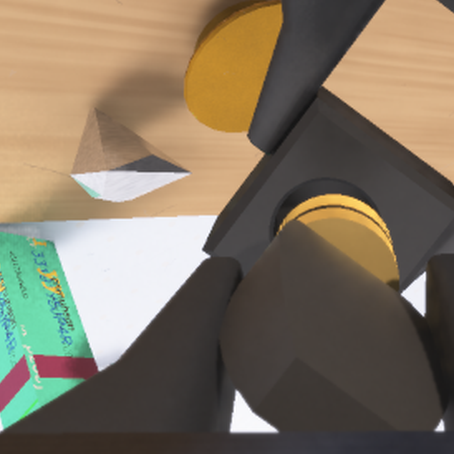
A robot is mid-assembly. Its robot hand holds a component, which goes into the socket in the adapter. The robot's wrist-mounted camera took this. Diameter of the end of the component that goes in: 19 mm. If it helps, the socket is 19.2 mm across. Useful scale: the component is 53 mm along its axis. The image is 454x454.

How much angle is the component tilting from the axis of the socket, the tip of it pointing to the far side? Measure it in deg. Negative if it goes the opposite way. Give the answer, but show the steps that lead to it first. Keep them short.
If it were straight, the component would be seen about 19° from end-on
It's seen about 19° from end-on
Its back end leans 19 - 19 = 0°
Answer: 0
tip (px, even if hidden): (333, 250)
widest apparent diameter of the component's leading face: 112 px
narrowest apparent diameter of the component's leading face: 107 px
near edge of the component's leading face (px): (332, 195)
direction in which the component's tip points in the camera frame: [0.03, -0.11, 0.99]
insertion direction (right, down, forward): [0.03, -0.11, 0.99]
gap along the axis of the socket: 15.5 mm
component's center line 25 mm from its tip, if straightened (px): (334, 313)
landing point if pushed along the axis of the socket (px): (332, 221)
